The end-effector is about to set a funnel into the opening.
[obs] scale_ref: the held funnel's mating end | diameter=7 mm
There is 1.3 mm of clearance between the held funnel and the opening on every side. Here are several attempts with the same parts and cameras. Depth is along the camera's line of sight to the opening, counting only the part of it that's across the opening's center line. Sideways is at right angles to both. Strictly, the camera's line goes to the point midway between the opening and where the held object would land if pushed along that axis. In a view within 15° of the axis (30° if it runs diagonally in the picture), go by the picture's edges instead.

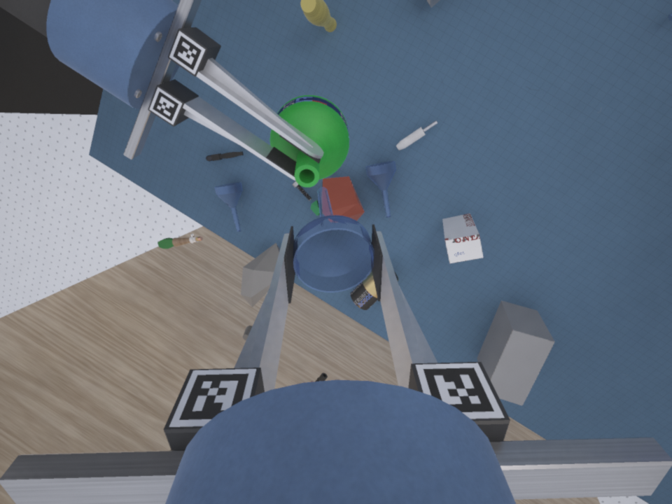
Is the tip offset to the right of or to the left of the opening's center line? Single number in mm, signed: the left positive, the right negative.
-9.6

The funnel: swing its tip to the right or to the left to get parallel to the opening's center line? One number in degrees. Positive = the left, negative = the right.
-5

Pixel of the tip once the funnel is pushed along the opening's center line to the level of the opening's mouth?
(322, 174)

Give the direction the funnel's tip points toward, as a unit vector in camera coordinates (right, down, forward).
[-0.11, -0.60, 0.79]

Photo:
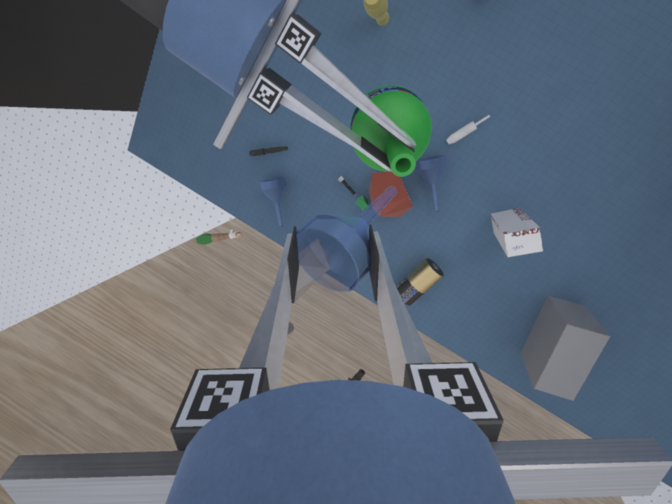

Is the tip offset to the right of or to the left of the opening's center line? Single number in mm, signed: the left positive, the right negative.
10.1

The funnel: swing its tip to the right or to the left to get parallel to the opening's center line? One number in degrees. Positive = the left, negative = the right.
34

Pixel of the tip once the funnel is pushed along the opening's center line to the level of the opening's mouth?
(385, 165)

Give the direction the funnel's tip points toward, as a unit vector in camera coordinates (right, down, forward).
[0.55, -0.58, 0.60]

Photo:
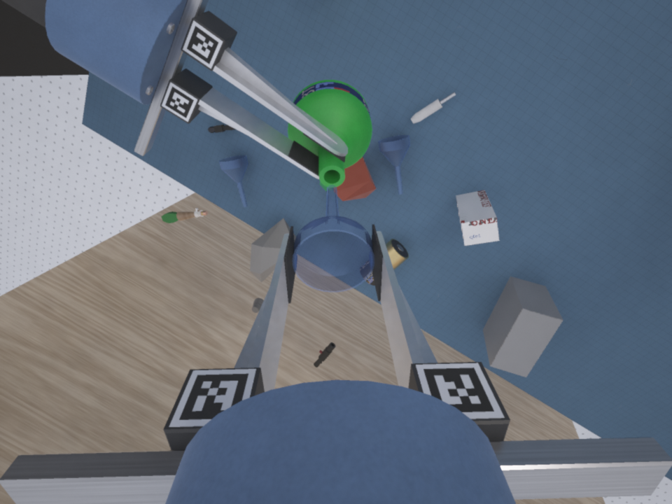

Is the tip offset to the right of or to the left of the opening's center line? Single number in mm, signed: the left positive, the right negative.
0.4

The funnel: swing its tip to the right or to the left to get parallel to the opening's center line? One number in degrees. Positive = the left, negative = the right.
0

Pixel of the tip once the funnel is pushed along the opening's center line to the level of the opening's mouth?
(331, 179)

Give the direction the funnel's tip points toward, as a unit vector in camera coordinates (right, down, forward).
[-0.02, -0.62, 0.78]

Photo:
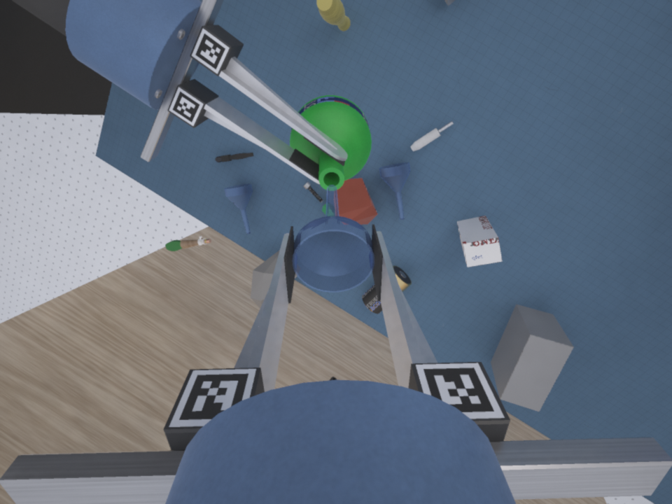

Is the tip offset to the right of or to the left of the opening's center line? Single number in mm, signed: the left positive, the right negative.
0.0

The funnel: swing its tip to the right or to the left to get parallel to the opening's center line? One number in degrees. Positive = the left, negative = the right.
0

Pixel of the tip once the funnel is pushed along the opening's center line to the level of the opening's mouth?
(331, 179)

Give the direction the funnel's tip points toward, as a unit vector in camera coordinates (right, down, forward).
[-0.02, -0.62, 0.78]

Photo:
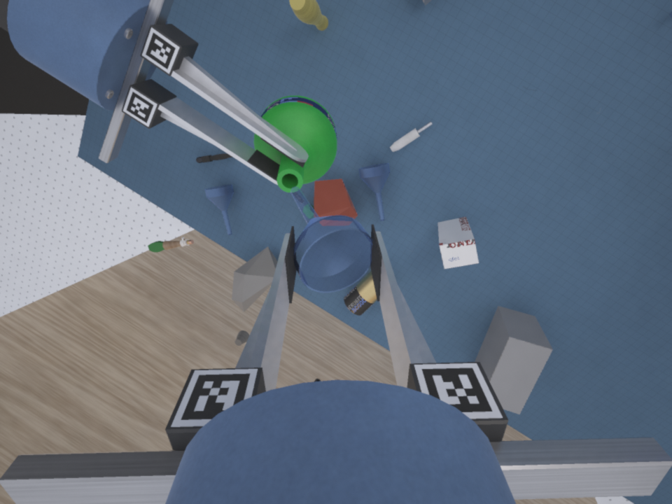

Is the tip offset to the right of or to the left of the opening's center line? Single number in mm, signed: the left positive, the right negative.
-3.8

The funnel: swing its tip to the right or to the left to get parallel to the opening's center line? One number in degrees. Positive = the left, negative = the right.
-20

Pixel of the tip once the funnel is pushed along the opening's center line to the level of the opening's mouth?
(296, 181)

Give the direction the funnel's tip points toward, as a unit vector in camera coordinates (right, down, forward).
[-0.37, -0.59, 0.72]

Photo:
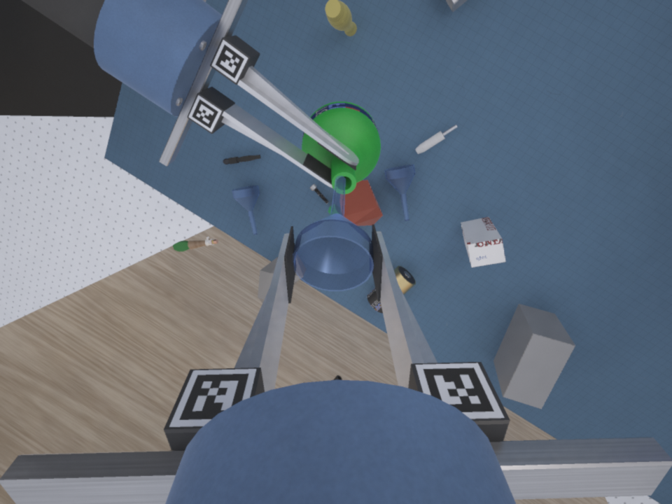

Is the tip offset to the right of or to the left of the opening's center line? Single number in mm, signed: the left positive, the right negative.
1.9

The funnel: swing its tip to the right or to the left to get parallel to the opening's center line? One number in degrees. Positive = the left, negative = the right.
5

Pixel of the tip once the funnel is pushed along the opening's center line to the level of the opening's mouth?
(339, 165)

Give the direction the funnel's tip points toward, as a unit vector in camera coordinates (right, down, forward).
[0.06, -0.71, 0.70]
